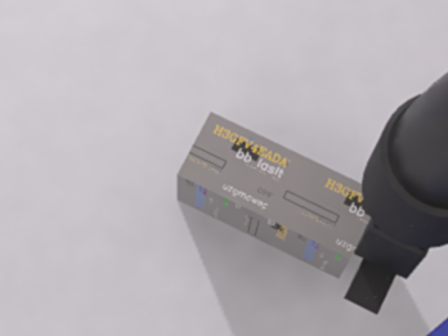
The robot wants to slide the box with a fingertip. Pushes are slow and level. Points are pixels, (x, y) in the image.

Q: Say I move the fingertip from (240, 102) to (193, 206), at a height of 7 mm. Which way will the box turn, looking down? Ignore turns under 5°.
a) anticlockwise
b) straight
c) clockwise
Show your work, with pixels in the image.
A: In the image, it goes mostly down.
The center of mass is at (275, 196). Projected to the push's height, it's at (273, 205).
The push's line passes left of the center of mass.
Pushing down, left of the center of mass, turns it counterclockwise.
Answer: a
